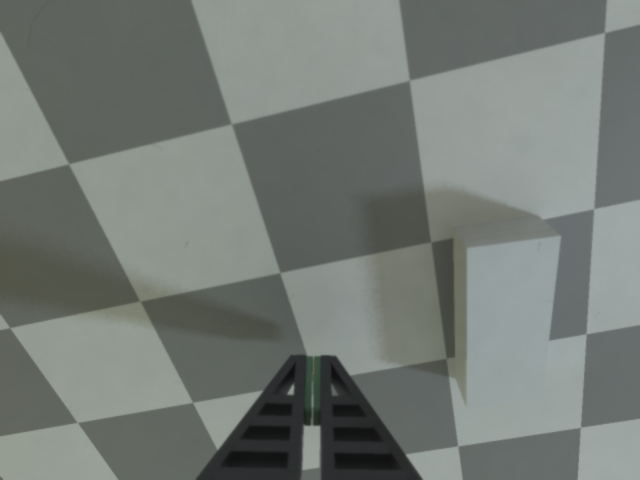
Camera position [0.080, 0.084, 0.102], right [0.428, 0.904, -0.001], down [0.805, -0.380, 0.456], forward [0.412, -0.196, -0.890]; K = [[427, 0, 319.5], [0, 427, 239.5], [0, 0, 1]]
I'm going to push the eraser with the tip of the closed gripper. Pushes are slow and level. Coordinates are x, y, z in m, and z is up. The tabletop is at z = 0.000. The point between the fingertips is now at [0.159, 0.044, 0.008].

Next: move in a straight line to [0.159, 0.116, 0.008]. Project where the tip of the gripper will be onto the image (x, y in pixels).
[564, 274]

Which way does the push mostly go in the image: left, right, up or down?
right

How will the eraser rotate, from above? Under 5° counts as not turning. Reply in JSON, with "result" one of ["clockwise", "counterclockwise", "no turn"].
{"result": "clockwise"}
